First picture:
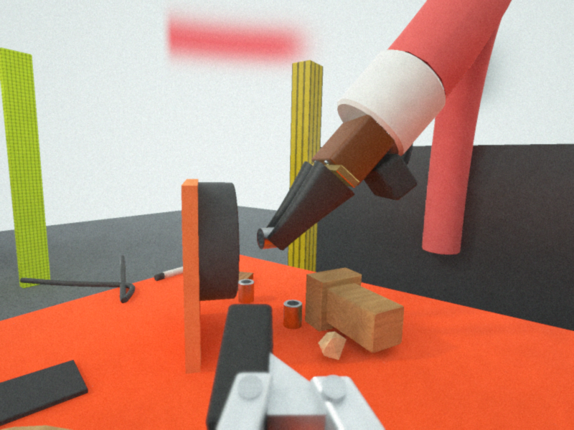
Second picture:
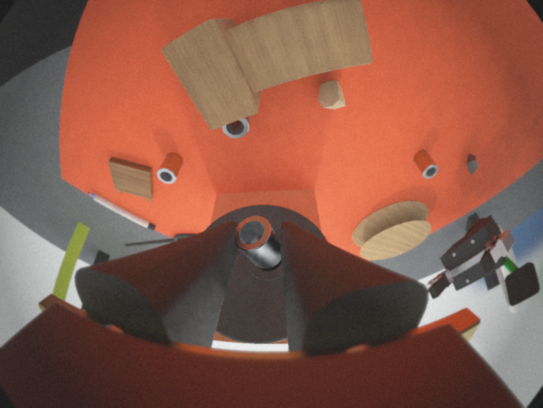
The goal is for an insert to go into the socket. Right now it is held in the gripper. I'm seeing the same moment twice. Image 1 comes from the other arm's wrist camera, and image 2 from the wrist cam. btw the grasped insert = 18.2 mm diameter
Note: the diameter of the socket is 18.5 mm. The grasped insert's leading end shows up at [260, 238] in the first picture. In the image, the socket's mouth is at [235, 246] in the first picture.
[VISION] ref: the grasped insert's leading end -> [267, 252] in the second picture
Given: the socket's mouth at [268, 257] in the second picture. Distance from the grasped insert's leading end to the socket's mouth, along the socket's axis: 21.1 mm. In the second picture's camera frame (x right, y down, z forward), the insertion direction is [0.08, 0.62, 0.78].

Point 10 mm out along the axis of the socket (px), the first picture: [247, 245]
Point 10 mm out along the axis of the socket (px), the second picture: [266, 251]
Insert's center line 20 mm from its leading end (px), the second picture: [253, 234]
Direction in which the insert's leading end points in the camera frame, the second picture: [0.30, 0.60, 0.74]
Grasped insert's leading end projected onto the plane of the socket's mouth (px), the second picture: [270, 266]
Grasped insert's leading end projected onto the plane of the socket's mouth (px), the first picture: [236, 239]
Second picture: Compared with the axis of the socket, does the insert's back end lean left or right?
Left
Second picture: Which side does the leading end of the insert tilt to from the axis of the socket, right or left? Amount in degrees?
Right, 12 deg
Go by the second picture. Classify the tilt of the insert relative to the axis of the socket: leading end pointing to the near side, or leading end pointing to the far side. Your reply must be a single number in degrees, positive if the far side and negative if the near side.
-3
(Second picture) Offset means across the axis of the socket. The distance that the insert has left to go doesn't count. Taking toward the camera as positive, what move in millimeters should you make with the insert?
-6.3 mm
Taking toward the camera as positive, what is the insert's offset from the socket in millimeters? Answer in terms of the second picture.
6.3 mm
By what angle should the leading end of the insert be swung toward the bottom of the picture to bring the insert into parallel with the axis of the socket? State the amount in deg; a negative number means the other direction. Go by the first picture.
-3
